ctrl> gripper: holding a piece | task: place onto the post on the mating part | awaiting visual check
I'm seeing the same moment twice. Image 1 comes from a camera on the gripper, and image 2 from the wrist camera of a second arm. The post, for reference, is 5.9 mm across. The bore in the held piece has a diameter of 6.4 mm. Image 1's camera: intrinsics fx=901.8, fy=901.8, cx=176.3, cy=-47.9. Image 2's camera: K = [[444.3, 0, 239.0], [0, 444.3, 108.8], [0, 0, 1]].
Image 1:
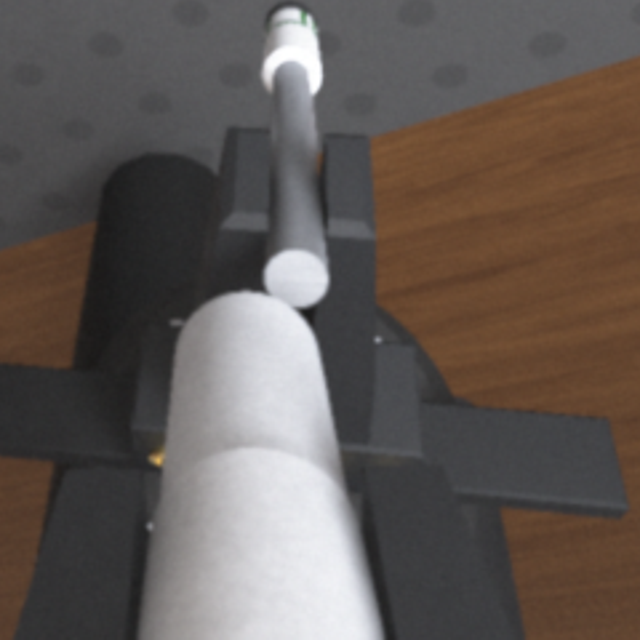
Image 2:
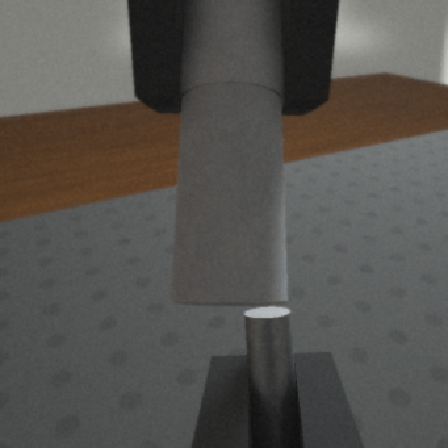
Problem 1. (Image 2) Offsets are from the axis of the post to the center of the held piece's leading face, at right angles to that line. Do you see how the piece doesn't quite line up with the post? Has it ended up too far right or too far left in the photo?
It's ended up too far left.

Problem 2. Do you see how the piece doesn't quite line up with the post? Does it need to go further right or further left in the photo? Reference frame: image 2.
It needs to go further right.

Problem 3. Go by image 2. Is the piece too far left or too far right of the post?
left

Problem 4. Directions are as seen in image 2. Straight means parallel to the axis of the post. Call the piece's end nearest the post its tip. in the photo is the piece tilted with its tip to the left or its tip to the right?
left

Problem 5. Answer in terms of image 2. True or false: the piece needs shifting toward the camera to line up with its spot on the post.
False

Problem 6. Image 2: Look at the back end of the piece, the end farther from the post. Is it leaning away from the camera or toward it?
Away

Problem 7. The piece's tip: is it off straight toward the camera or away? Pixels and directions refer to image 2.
Toward, by 8°.

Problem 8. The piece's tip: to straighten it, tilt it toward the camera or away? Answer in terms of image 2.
Away, by 8°.
